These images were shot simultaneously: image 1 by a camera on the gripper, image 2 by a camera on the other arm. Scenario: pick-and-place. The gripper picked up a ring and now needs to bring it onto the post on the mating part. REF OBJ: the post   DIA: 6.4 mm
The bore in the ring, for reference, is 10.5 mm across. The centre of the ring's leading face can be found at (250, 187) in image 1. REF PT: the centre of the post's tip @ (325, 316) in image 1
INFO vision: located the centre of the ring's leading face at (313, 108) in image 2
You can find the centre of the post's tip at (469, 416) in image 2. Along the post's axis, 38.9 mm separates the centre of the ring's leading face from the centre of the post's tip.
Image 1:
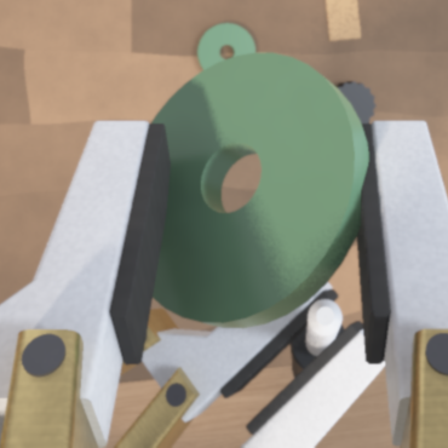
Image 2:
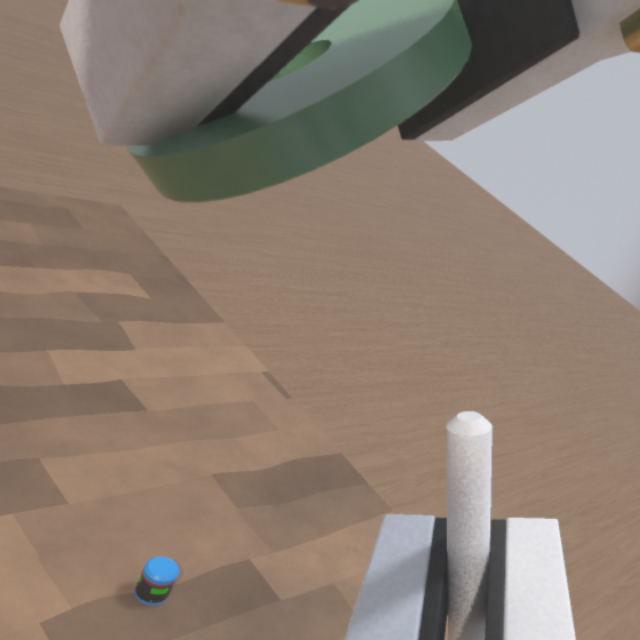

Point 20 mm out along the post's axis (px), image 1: (329, 300)
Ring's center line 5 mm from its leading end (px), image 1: (232, 177)
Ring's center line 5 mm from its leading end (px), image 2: (291, 65)
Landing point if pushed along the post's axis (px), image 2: (335, 413)
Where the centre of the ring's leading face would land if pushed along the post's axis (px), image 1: (261, 242)
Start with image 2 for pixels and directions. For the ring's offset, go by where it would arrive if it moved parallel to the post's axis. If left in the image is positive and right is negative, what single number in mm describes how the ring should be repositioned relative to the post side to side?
-18.2 mm
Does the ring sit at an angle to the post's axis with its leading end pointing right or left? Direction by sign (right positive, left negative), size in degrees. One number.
+23
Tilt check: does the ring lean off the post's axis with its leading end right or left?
Right
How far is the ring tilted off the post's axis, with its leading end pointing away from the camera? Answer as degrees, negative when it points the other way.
+18
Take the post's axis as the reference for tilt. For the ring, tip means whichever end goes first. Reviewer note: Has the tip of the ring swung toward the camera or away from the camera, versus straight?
The tip has swung 18° away from the camera.
